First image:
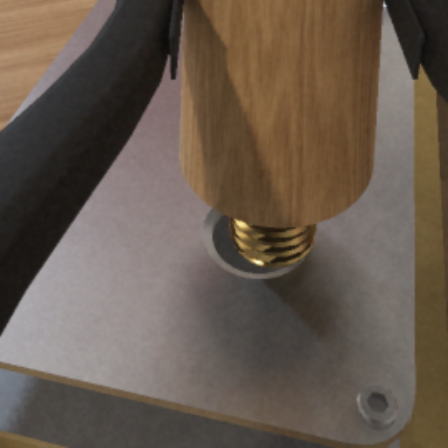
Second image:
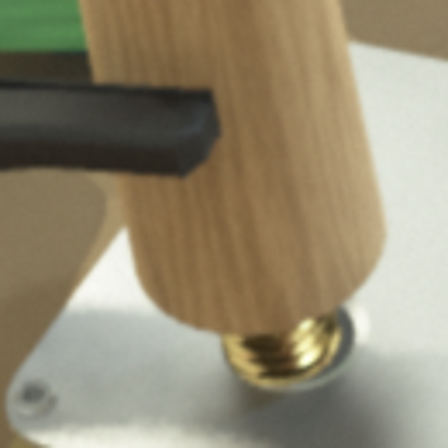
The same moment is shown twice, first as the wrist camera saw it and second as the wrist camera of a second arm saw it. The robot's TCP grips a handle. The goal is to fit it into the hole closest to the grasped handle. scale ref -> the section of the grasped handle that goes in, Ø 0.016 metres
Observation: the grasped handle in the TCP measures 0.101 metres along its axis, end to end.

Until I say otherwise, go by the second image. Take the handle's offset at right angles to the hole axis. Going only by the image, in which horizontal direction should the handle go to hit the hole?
Rightward
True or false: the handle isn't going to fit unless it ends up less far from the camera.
False
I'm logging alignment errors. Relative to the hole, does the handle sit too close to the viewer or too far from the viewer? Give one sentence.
It sits too close to the viewer.
